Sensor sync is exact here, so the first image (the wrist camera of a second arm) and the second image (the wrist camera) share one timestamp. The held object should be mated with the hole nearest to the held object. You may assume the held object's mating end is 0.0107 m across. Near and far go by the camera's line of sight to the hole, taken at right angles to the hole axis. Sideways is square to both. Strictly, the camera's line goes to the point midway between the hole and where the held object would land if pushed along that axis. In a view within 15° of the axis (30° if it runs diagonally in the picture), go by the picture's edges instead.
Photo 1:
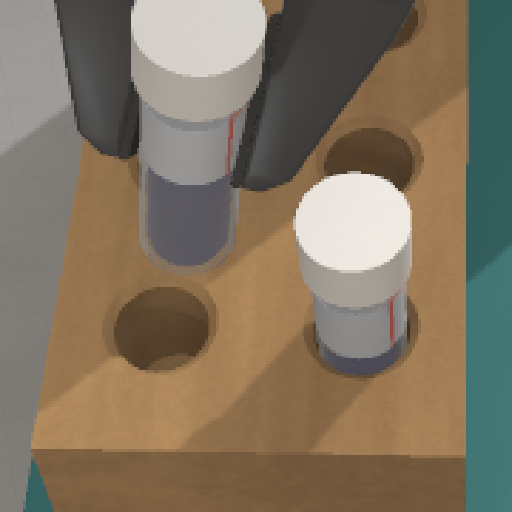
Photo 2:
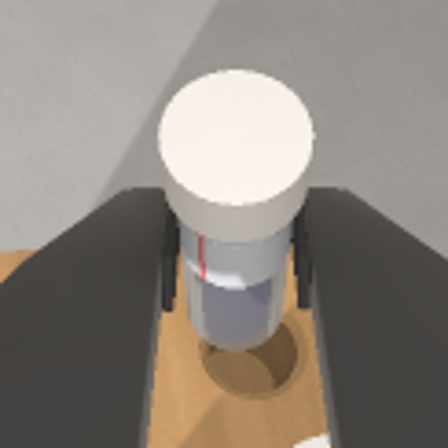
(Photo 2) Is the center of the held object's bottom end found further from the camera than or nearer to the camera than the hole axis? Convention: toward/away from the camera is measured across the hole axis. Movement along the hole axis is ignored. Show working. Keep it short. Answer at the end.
Photo 2: lower end at (235, 308), hole at (253, 348)
Photo 1: lower end at (187, 237), hole at (160, 323)
Let g be the gap along the axis, d the offset away from photo 2's camera, and s the offset to the right in photo 2
s ≈ -4.0 mm
In photo 2 it looks 3.1 mm out along the axis: 0.35 g + 0.94 d + 0.03 s = 3.1
In photo 1 it looks 8.4 mm out along the axis: 0.51 g - 0.53 d + 0.68 s = 8.4
Solving: g = 18.3 mm, d = -3.4 mm
Answer: nearer
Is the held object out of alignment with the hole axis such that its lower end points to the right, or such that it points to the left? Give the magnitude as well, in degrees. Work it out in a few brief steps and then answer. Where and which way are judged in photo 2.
Lower end at (235, 308)
30 mm back along its center line: (235, 192)
If it were straight, that would be at (283, 196)
The difference has a component of 44.4 px to the left
At about 11.0 px/mm, that's 44.4 / 11.0 = 4.0 mm
Its back end leans asin(4.0 / 30) = 8° that way, so its lower end points to the right
Answer: 8 degrees right
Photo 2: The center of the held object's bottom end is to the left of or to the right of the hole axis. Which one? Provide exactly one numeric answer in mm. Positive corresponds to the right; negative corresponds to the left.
-4.0
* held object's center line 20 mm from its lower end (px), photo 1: (192, 140)
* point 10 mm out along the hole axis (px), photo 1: (150, 279)
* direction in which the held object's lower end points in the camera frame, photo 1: [-0.10, 0.63, 0.77]
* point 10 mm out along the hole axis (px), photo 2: (267, 322)
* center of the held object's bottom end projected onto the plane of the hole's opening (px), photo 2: (213, 357)
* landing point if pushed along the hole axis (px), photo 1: (204, 320)
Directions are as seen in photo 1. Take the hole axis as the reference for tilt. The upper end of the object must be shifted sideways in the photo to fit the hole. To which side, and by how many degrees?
Left, 7°
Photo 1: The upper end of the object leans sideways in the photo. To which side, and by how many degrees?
Right, 7°
